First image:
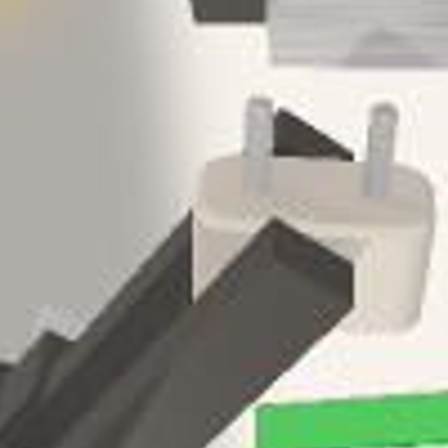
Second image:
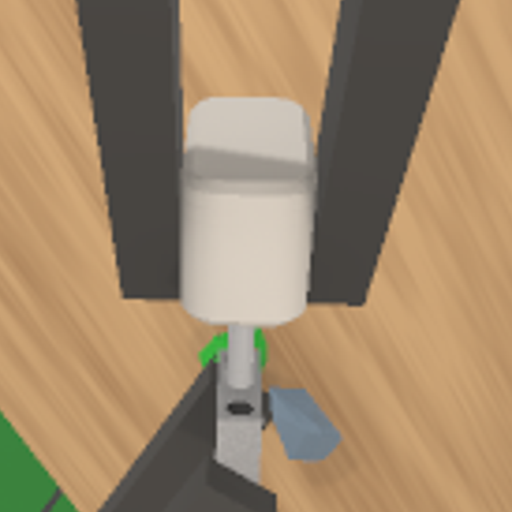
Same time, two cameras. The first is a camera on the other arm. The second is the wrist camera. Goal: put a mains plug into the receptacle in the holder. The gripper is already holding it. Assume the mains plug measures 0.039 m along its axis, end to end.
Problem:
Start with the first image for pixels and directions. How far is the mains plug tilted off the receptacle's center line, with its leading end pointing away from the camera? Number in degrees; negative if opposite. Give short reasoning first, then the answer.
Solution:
Leading end at (322,105)
20 mm back along its center line: (314,209)
If it were straight, that would be at (321,209)
The difference has a component of 0.1 px away from the camera
At about 3.79 px/mm, that's 0.1 / 3.79 = 0.0 mm
Its back end leans asin(0.0 / 20) = 0° that way
=> 0
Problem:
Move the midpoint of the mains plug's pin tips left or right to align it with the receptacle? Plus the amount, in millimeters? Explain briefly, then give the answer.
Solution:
Leading end at (322,105), receptacle at (362,54)
Gap along the axis ≈ 8.8 mm
Pushed straight in, it lands at (323,54)
Its miss has a component of 39.3 px left
Scale that way ≈ 6.8 px/mm
Offset = 39.3 / 6.8 = 5.8 mm
=> right, 5.8 mm
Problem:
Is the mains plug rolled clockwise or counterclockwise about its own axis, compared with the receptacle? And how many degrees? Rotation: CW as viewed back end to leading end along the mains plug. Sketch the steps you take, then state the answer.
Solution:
Across its leading end, its midline runs from (246,101) to (398,109)
Matched to the receptacle, that would run from (246,100) to (398,110)
So it's rolled about 1° clockwise
=> clockwise, 1°
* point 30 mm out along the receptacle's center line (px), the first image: (356,214)
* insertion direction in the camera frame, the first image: [0.00, -0.76, -0.65]
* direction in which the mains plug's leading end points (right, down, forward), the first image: [0.06, -0.76, -0.65]
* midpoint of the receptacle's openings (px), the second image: (239,382)
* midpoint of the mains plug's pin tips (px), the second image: (239,355)
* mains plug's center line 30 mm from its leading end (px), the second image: (247,192)
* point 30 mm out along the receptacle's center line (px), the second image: (246,228)
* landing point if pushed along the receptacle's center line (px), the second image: (237,398)
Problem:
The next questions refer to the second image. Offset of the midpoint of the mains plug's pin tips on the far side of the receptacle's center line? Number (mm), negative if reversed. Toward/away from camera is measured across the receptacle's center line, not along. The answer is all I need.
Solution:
-5.8
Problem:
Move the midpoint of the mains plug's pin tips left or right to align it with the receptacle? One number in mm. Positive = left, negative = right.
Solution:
-0.2
